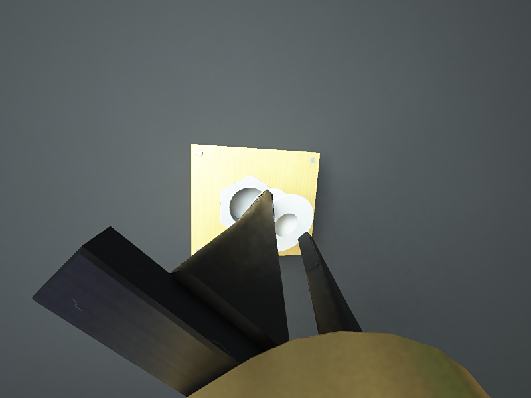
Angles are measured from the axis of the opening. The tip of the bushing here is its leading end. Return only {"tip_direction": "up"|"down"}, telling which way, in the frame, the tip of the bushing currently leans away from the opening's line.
{"tip_direction": "up"}
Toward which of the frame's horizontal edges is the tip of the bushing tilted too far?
Toward the top edge
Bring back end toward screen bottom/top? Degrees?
Toward screen top, 15.8°
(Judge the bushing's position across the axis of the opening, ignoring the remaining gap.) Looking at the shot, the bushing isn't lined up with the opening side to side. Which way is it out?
Right
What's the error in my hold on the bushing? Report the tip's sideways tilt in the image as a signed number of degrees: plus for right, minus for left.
-14.4°
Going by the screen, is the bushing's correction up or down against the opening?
The correction is down on the screen.
